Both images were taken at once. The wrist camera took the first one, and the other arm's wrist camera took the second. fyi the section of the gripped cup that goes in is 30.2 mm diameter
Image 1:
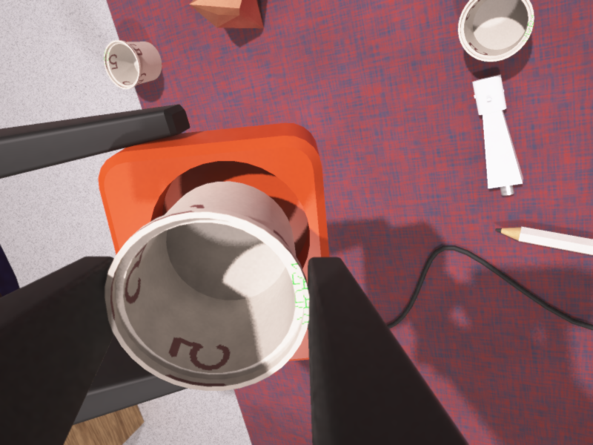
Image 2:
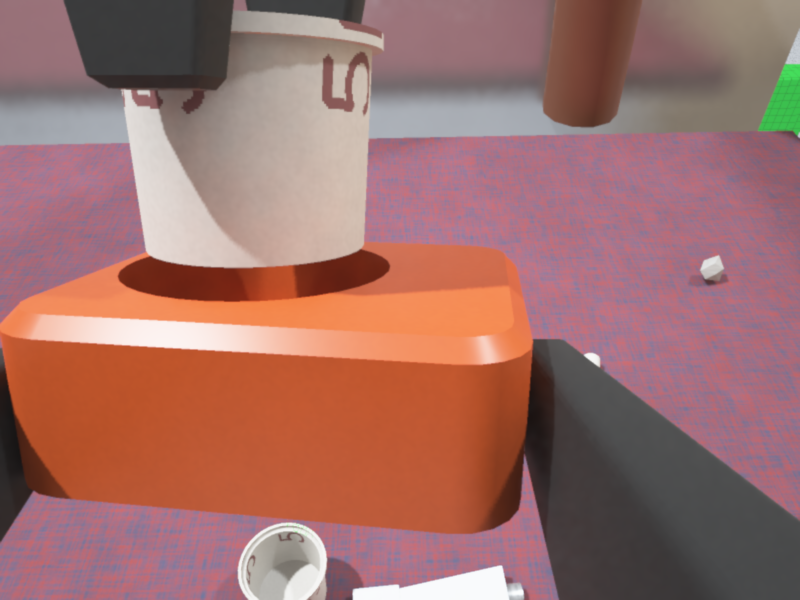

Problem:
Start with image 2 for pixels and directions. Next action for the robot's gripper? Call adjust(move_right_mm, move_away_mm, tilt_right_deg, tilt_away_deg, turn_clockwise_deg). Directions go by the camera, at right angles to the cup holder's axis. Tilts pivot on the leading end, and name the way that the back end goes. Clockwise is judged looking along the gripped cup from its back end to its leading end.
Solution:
adjust(0.0, 0.0, 0, 0, 0)
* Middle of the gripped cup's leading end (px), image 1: (228, 244)
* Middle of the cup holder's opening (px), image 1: (230, 239)
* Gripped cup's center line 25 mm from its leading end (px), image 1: (210, 299)
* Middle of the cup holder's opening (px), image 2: (259, 265)
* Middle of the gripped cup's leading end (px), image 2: (258, 243)
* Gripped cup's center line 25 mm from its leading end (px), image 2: (249, 58)
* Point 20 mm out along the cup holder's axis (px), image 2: (252, 122)
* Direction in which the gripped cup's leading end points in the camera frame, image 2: [-0.01, 0.96, 0.28]
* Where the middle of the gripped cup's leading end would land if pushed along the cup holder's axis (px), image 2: (259, 265)
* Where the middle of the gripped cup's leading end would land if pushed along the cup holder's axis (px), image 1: (230, 239)
